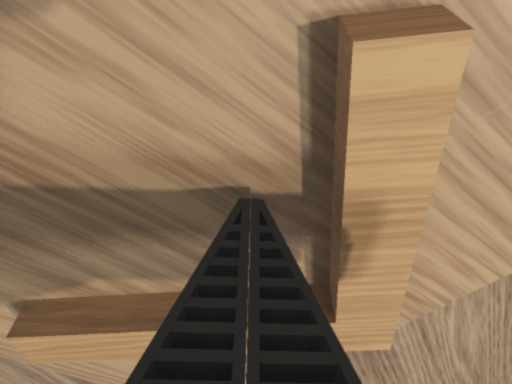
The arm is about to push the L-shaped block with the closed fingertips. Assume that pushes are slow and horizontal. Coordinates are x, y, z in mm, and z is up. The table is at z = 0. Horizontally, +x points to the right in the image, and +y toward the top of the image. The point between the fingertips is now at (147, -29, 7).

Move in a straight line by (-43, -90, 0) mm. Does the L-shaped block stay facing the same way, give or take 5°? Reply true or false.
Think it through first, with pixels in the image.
The push goes from (250, 213) to (163, 346).
In the image, it goes mostly down.
The center of mass is at (258, 284).
The push's line passes left of the center of mass.
Pushing down, left of the center of mass, turns it counterclockwise.
Answer: false

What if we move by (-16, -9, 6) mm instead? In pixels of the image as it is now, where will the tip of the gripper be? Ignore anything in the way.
(202, 244)

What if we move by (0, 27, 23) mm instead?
(247, 200)

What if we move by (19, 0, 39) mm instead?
(323, 320)

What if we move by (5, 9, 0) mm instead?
(267, 194)
